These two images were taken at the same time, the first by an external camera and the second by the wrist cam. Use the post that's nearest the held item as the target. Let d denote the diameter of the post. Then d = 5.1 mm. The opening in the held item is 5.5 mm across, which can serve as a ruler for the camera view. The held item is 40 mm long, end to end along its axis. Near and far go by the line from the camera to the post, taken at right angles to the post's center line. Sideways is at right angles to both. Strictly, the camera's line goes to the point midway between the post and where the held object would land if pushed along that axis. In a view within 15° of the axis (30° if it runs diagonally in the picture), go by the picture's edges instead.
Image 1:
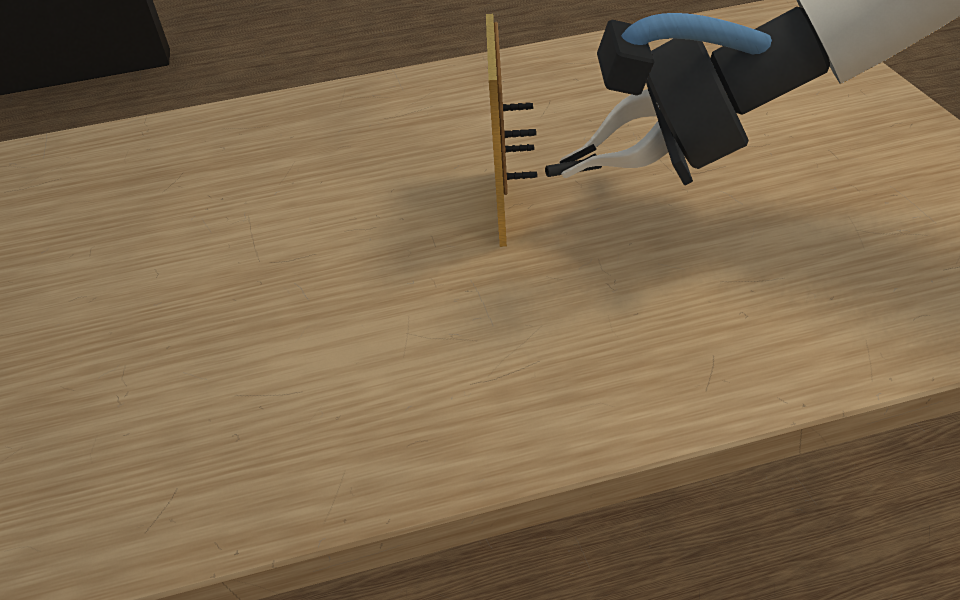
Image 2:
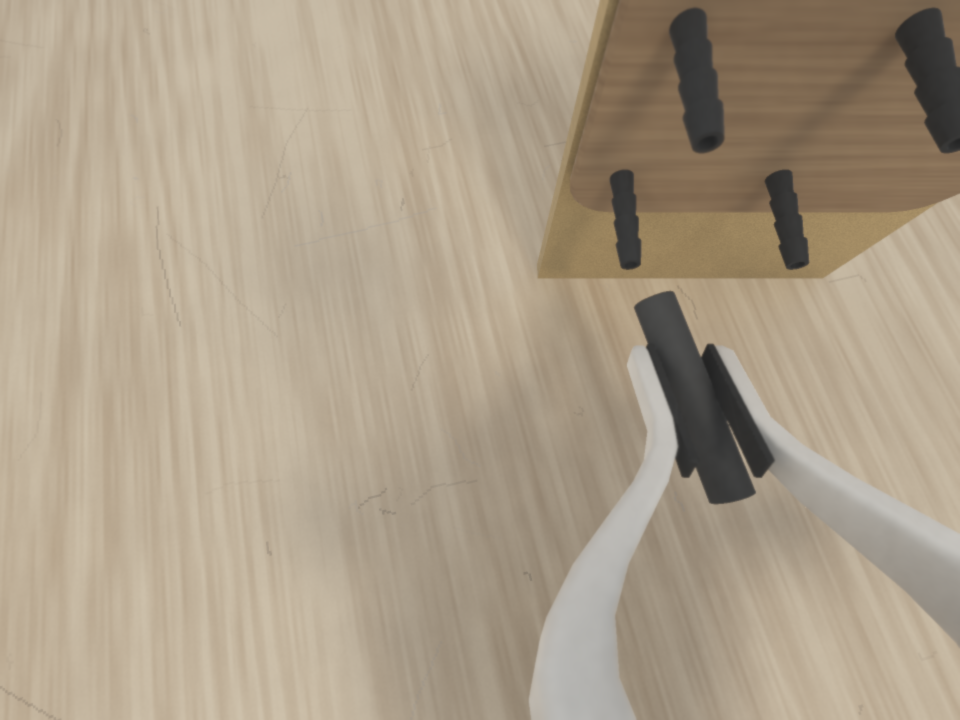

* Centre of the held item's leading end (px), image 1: [546, 171]
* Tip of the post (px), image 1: [537, 174]
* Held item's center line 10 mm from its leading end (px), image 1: [560, 169]
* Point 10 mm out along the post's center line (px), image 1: [551, 173]
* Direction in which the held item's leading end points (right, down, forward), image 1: [-0.95, 0.19, -0.24]
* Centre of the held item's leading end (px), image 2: [653, 299]
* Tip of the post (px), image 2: [630, 265]
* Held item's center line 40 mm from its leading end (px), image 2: [732, 497]
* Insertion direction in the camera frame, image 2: [0.00, -0.96, 0.29]
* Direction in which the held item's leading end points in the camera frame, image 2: [-0.29, -0.94, 0.19]
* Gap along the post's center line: 7.1 mm
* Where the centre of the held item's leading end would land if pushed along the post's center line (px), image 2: [649, 267]
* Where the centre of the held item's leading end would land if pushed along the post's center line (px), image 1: [536, 172]
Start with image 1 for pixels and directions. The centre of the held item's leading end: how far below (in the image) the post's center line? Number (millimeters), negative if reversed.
-1.6
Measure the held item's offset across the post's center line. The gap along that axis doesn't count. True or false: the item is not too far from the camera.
False
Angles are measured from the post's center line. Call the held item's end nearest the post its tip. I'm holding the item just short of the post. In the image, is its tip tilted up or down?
Down
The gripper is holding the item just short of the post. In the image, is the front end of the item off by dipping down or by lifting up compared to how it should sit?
down
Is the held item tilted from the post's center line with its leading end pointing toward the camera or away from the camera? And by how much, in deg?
Toward, 17.0°
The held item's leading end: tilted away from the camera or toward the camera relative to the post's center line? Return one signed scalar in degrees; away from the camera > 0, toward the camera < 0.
-17.0
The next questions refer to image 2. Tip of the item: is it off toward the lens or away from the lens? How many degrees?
Toward the lens, 11.2°
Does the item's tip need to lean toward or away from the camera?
It needs to lean away from the camera.
